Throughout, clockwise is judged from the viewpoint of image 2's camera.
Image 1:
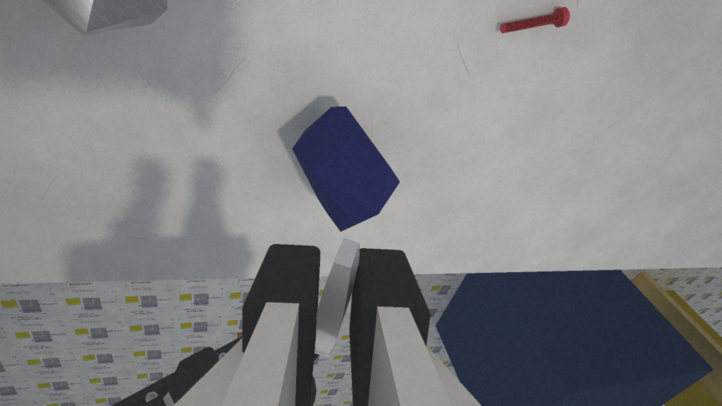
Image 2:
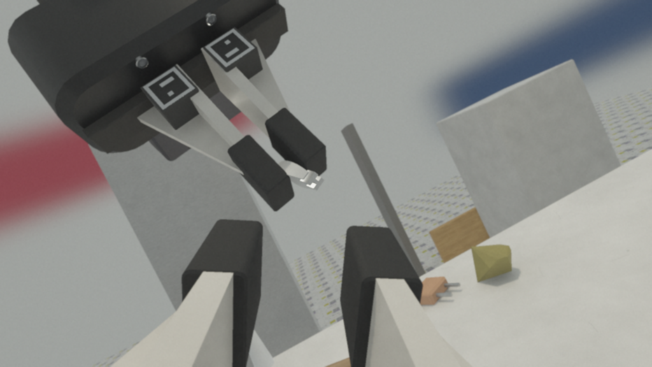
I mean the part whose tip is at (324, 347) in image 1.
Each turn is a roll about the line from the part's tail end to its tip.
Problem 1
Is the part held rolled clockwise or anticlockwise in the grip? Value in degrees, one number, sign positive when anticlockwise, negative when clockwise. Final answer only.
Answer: 16
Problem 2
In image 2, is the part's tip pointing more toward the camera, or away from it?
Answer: toward
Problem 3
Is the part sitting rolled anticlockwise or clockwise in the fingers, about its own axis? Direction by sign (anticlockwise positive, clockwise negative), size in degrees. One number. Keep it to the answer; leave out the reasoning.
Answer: 16
